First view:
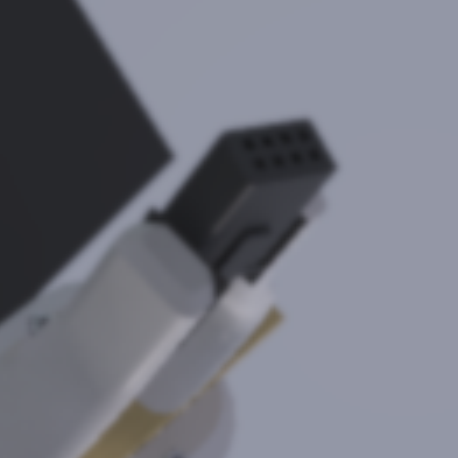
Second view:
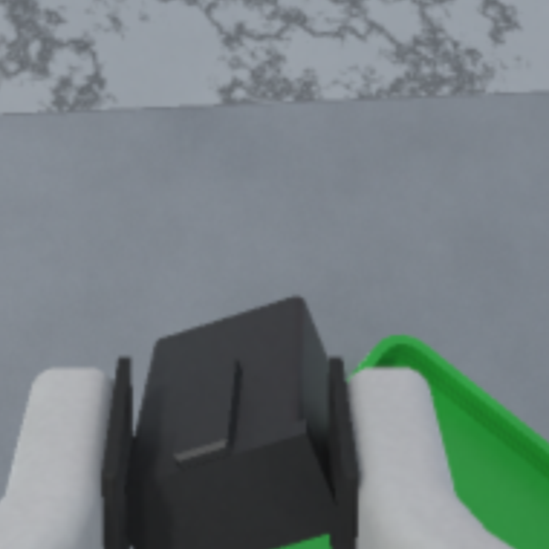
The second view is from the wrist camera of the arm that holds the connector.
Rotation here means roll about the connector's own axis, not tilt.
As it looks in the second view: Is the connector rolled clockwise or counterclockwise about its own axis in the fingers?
counterclockwise
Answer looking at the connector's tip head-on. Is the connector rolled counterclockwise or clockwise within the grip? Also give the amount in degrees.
20.8° clockwise
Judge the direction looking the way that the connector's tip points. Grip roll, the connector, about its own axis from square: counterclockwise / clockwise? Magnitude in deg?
20.8° counterclockwise
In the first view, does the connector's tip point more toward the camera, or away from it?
toward
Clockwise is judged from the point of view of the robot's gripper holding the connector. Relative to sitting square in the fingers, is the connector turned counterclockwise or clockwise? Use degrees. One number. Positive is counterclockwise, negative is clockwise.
20.8
